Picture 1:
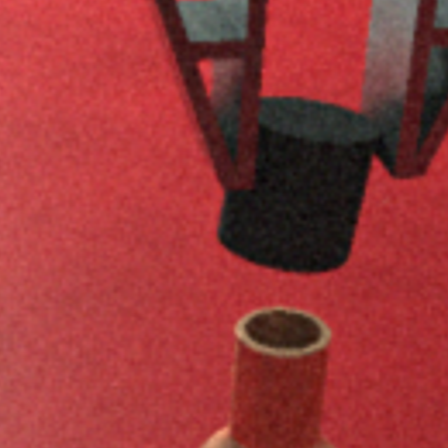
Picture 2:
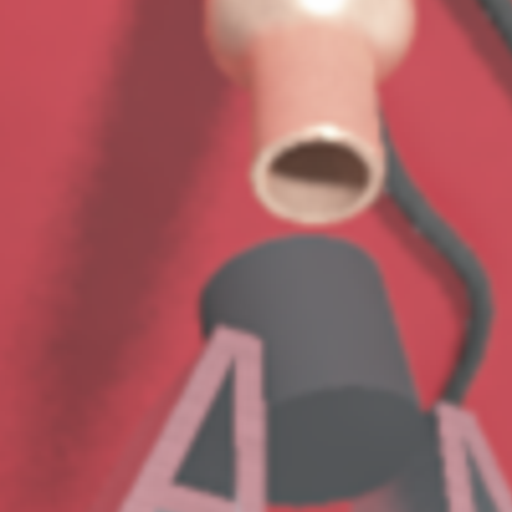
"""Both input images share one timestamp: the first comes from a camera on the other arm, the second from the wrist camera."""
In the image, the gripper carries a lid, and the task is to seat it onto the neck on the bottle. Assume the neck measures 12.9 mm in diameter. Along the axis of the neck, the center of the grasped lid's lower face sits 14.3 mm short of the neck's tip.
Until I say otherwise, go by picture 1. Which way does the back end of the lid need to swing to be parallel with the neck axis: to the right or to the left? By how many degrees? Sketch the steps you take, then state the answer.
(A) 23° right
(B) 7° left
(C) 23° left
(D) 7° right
Leading end at (282, 246)
10 mm back along its center line: (297, 173)
If it were straight, that would be at (288, 175)
The difference has a component of 9.3 px to the right
At about 8.03 px/mm, that's 9.3 / 8.03 = 1.2 mm
Its back end leans asin(1.2 / 10) = 7° that way, so its leading end points to the left
Answer: B
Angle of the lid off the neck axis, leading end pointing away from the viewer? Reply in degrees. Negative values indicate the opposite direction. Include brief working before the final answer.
Leading end at (282, 246)
10 mm back along its center line: (297, 173)
If it were straight, that would be at (288, 175)
The difference has a component of 3.4 px away from the viewer
At about 3.34 px/mm, that's 3.4 / 3.34 = 1.0 mm
Its back end leans asin(1.0 / 10) = 6° that way, so its leading end points toward the viewer
Answer: -6
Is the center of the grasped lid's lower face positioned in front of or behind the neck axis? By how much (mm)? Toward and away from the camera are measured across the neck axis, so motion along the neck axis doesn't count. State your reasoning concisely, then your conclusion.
Picture 1: leading end at (282, 246), neck at (283, 330)
Picture 2: leading end at (290, 295), neck at (317, 179)
Let g be the gap along the axis, d the offset away from picture 1's camera, and s the offset to the right in picture 1
s ≈ -1.2 mm
In picture 1 it looks 10.8 mm out along the axis: 0.86 g + 0.51 d = 10.8
In picture 2 it looks 10.6 mm out along the axis: 0.69 g - 0.45 d + 0.56 s = 10.6
Solving: g = 14.4 mm, d = -3.0 mm
Answer: 3.0 mm in front
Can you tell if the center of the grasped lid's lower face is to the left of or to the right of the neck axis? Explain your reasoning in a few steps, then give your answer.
Leading end at (282, 246), neck at (283, 330)
Gap along the axis ≈ 14.3 mm
Pushed straight on, it lands at (273, 340)
Its miss has a component of 8.7 px to the left
Scale that way ≈ 7.45 px/mm
Offset = 8.7 / 7.45 = 1.2 mm
Answer: Left
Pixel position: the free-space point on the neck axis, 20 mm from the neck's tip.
(295, 197)
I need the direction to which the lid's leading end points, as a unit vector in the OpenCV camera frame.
[-0.12, 0.87, 0.47]
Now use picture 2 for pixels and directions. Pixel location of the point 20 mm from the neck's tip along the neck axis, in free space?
(325, 334)
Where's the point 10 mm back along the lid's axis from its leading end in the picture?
(310, 381)
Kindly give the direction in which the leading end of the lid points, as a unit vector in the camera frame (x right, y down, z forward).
[-0.20, -0.71, 0.68]
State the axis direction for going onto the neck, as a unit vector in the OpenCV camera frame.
[-0.05, -0.70, 0.71]
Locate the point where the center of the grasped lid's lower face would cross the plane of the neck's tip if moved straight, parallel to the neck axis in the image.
(287, 187)
